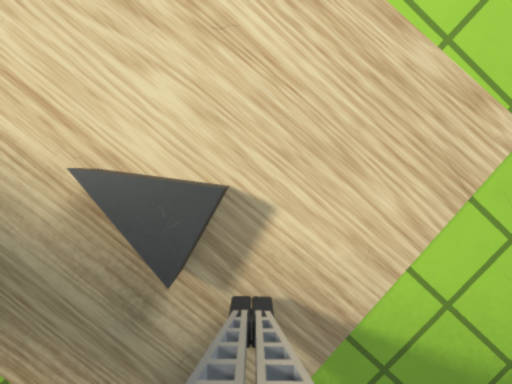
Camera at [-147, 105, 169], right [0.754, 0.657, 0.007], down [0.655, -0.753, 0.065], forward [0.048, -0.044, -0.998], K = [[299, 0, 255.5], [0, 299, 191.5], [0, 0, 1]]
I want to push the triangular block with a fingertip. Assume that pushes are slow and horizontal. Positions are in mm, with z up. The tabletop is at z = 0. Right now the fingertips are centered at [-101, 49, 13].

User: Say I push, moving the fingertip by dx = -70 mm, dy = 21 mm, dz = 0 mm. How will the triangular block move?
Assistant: It slides, and turns counterclockwise by about 30° (seen from above).

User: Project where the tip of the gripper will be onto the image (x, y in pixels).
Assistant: [177, 193]
